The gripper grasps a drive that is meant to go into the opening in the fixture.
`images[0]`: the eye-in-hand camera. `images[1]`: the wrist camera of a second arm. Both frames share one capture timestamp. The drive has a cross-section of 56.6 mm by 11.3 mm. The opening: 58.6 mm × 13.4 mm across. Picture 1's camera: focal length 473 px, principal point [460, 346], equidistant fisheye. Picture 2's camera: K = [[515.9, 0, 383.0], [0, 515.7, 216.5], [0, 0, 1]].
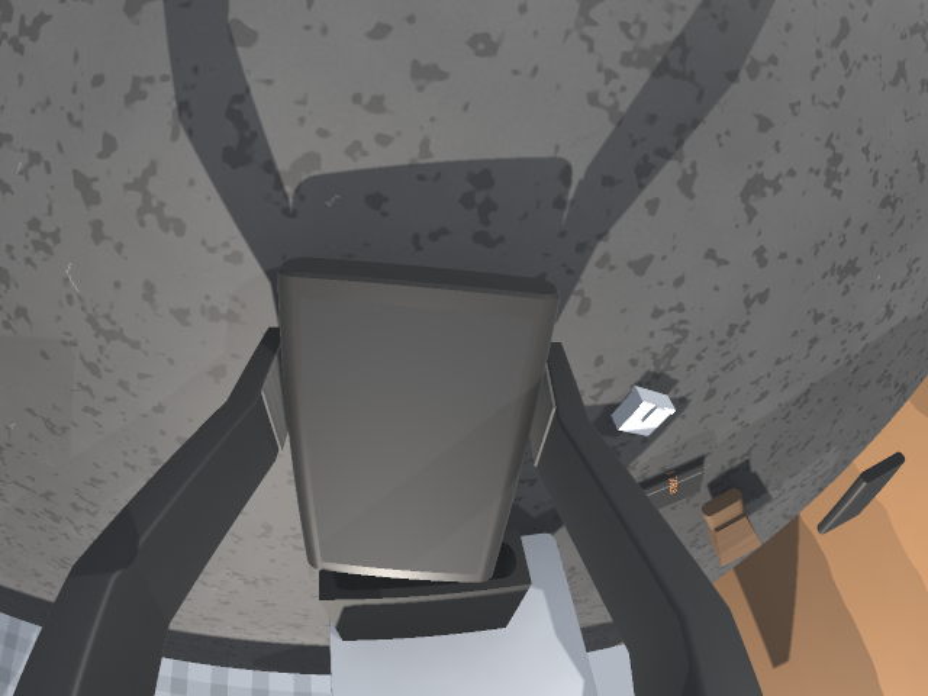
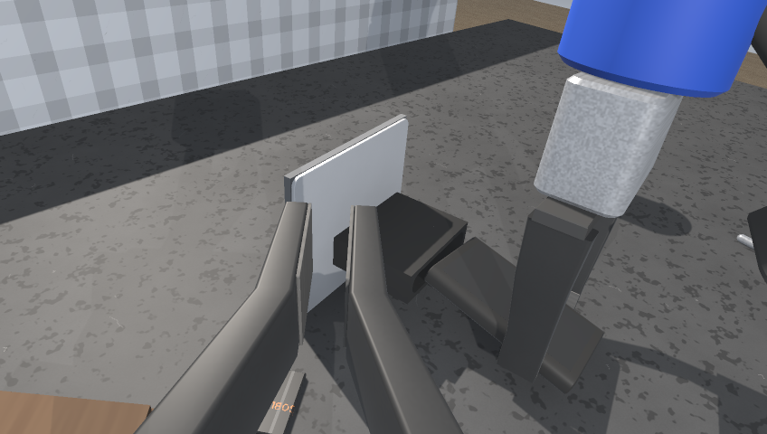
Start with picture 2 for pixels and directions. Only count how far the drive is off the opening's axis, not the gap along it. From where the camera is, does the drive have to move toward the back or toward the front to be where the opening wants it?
front
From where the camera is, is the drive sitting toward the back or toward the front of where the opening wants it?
back
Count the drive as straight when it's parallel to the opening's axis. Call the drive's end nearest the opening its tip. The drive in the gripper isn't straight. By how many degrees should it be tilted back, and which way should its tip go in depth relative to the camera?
5°, tip away from the camera
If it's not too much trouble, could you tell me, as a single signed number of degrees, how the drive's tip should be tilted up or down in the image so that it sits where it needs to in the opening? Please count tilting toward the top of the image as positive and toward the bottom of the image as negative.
-13°
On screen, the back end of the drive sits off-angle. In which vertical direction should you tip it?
Up
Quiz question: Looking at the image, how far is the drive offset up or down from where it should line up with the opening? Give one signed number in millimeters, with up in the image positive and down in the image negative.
+5 mm
